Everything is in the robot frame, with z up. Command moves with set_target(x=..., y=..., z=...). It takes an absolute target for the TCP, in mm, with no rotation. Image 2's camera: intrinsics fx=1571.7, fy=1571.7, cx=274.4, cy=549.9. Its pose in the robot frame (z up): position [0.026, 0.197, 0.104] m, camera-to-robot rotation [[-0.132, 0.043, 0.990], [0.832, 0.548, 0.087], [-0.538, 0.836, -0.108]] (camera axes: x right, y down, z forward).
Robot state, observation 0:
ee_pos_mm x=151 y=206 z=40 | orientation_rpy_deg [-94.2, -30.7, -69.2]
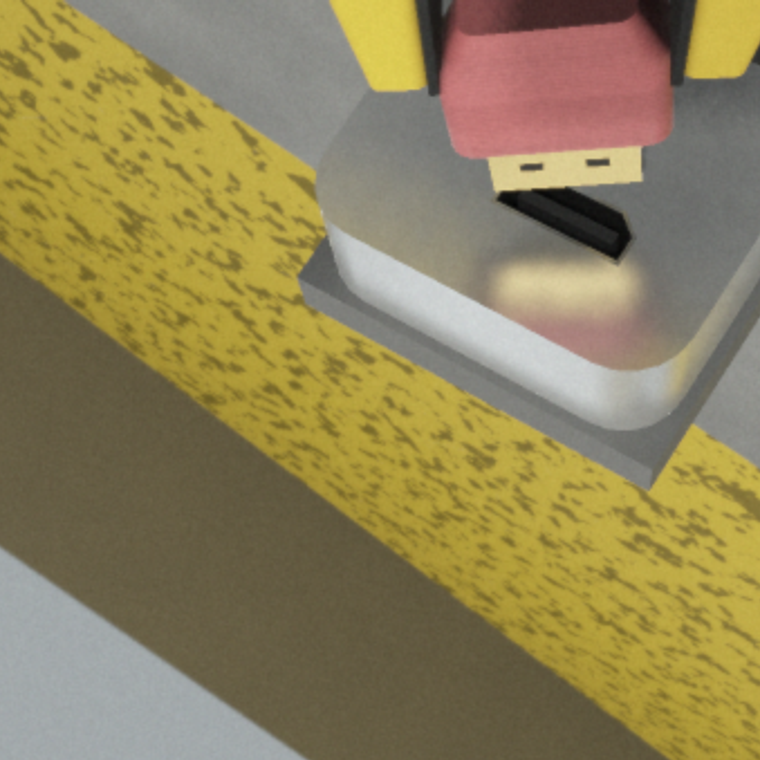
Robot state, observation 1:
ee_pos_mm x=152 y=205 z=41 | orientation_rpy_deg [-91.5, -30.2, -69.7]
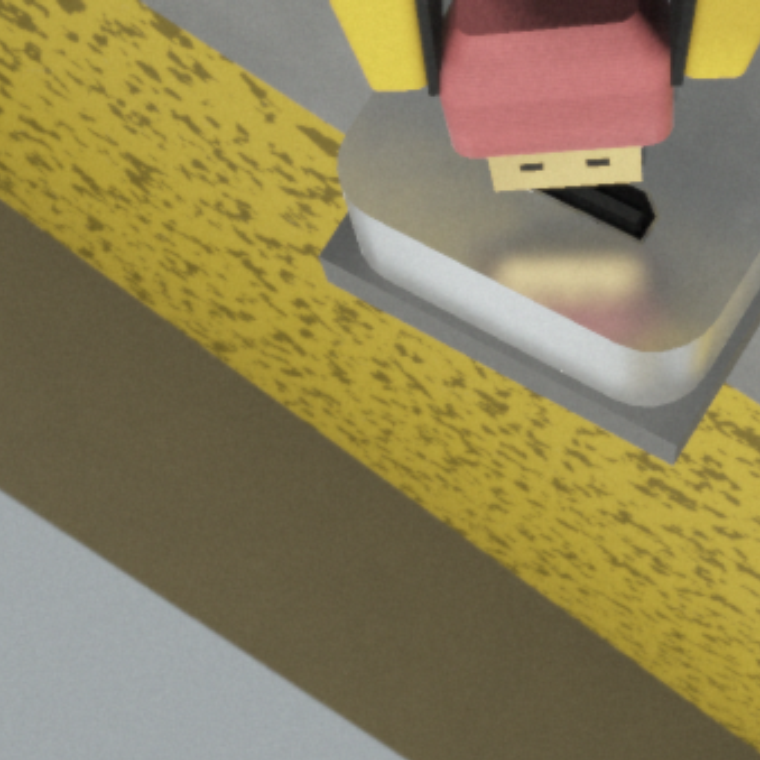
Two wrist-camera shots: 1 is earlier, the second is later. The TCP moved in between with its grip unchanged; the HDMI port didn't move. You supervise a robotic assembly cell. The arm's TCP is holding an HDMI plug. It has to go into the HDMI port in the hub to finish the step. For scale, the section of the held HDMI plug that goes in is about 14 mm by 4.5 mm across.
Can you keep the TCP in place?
set_target(x=152, y=205, z=41)
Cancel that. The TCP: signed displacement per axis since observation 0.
x=1 y=-1 z=1
